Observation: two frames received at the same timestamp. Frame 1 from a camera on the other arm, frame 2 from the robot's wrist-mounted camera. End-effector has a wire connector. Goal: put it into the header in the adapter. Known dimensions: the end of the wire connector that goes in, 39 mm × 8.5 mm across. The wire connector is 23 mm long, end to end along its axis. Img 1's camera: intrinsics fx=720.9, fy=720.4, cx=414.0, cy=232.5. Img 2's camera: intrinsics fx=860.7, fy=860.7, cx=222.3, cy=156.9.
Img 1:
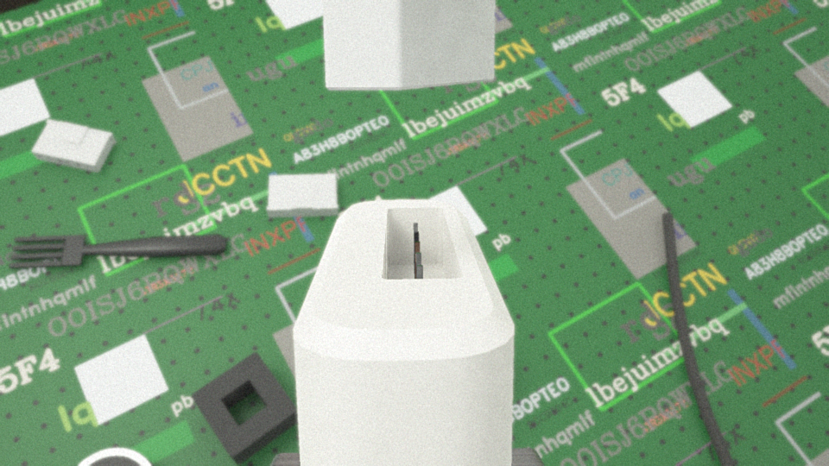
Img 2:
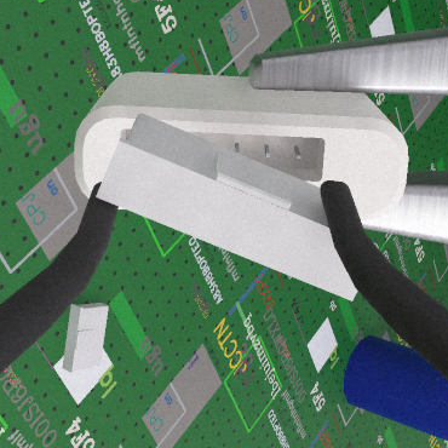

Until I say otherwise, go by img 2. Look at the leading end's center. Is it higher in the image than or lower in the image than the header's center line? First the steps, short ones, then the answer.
Leading end at (236, 178), header at (222, 155)
Gap along the axis ≈ 19.8 mm
Pushed straight in, it lands at (234, 150)
Its miss has a component of 4.7 px toward the top of the picture
Scale that way ≈ 5.04 px/mm
Offset = 4.7 / 5.04 = 0.9 mm
Answer: higher
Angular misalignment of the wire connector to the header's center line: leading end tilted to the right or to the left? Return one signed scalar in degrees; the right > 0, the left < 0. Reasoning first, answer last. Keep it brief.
Leading end at (236, 178)
20 mm back along its center line: (238, 215)
If it were straight, that would be at (238, 215)
The difference has a component of 0.0 px to the left
At about 6.78 px/mm, that's 0.0 / 6.78 = 0.0 mm
Its tail end leans asin(0.0 / 20) = 0° that way
Answer: 0
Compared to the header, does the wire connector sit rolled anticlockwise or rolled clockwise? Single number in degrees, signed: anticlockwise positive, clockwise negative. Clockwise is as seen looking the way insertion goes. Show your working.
Across its leading end, its midline runs from (129, 134) to (339, 221)
Matched to the header, that would run from (121, 173) to (350, 183)
So it's rolled about 21° clockwise
Answer: -21
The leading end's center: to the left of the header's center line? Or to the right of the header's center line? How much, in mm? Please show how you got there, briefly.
Leading end at (236, 178), header at (222, 155)
Gap along the axis ≈ 19.8 mm
Pushed straight in, it lands at (234, 150)
Its miss has a component of 12.5 px to the right
Scale that way ≈ 5.2 px/mm
Offset = 12.5 / 5.2 = 2.4 mm
Answer: right, 2.4 mm
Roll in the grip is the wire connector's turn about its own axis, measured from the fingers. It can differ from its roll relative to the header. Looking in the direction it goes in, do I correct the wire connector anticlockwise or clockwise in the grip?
anticlockwise
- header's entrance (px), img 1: (417, 236)
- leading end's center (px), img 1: (425, 84)
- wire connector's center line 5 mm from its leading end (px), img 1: (424, 42)
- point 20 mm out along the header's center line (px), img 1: (416, 82)
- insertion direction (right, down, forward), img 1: [0.01, 0.97, 0.23]
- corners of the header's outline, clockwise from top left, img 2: (120, 128), (325, 138), (321, 181), (119, 172)
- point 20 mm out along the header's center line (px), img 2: (222, 184)
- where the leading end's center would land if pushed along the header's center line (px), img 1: (426, 240)
